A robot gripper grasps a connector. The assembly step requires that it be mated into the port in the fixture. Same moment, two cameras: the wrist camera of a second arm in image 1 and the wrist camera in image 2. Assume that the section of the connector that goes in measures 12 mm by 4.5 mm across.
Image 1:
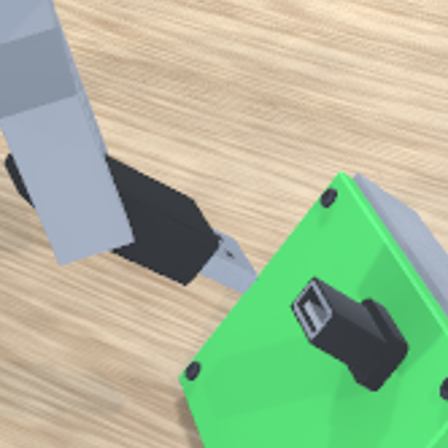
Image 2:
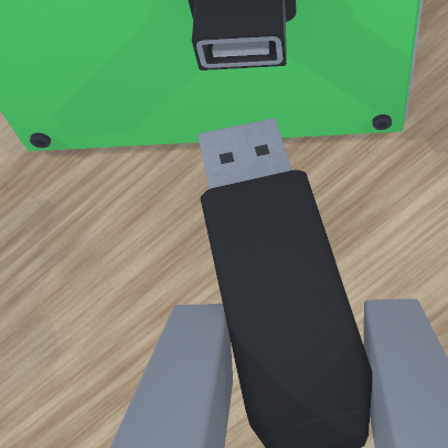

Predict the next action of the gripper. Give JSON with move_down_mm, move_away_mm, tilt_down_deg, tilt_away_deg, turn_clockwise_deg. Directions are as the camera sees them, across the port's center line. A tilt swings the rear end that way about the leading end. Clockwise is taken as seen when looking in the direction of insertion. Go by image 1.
{"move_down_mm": 0.0, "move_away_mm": 0.0, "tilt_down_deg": -4, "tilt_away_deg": 13, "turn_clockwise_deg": -3}
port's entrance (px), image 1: [312, 309]
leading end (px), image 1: [239, 266]
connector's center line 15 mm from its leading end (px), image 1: [177, 236]
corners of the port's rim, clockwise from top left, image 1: [311, 284], [328, 315], [313, 335], [296, 303]
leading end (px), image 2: [237, 133]
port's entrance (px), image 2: [240, 52]
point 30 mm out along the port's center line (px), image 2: [235, 205]
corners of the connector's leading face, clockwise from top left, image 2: [196, 132], [275, 116], [276, 134], [200, 150]
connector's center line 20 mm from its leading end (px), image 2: [267, 245]
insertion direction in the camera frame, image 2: [-0.04, -0.82, 0.57]
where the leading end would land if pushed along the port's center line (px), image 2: [240, 52]
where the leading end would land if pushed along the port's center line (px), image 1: [312, 309]
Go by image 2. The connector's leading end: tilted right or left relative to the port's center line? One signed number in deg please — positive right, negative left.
-13
